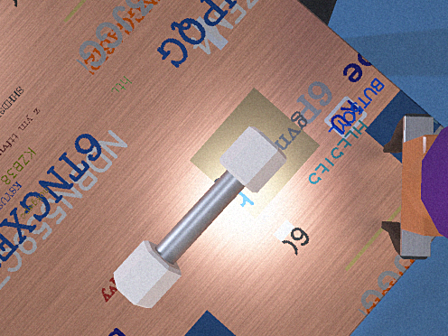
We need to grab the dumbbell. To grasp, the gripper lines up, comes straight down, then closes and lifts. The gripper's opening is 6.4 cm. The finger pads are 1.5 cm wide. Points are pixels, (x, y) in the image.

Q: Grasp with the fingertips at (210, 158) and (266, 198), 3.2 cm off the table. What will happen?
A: It slips out of the fingers as they lift.
